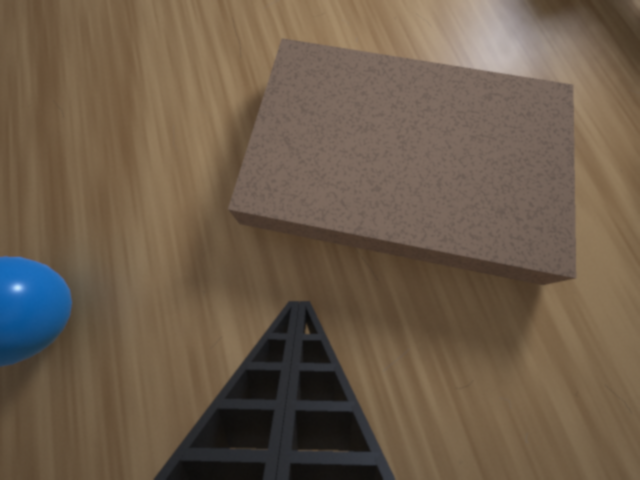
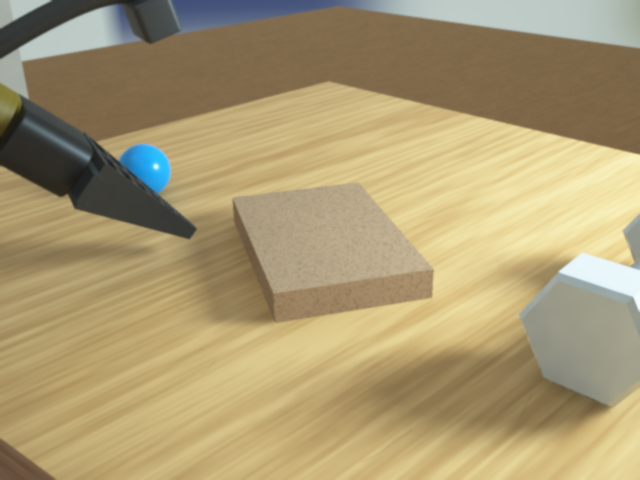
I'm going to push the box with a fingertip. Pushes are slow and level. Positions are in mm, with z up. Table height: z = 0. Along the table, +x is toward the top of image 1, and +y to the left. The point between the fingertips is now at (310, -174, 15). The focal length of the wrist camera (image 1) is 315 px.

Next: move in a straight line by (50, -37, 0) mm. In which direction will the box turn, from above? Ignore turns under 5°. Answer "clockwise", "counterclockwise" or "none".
none

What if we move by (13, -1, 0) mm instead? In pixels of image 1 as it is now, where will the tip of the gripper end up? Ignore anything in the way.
(301, 278)

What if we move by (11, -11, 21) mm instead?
(325, 274)
